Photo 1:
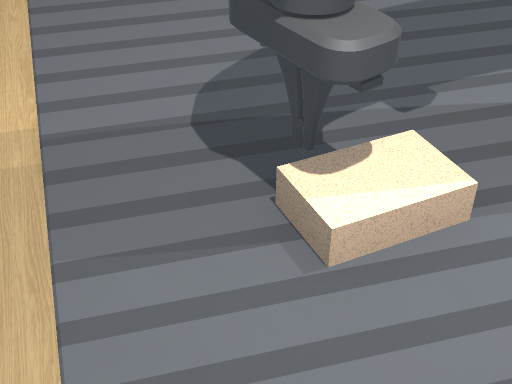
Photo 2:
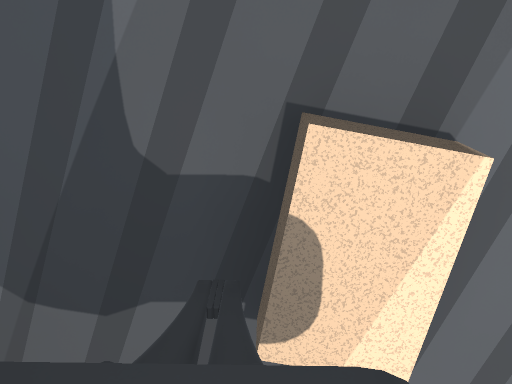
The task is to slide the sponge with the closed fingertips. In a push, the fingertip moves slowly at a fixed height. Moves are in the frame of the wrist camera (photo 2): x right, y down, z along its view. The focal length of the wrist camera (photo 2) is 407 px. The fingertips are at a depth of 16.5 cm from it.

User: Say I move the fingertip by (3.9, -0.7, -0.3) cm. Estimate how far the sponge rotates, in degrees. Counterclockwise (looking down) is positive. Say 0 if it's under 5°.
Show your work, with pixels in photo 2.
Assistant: The push goes from (219, 284) to (315, 269).
In photo 2, it goes mostly right.
The center of mass is at (355, 251). Projected to the push's height, it's at (360, 263).
The push's line passes through the center of mass.
Pushing right, through the center of mass, slides it with almost no turn.
Answer: 0
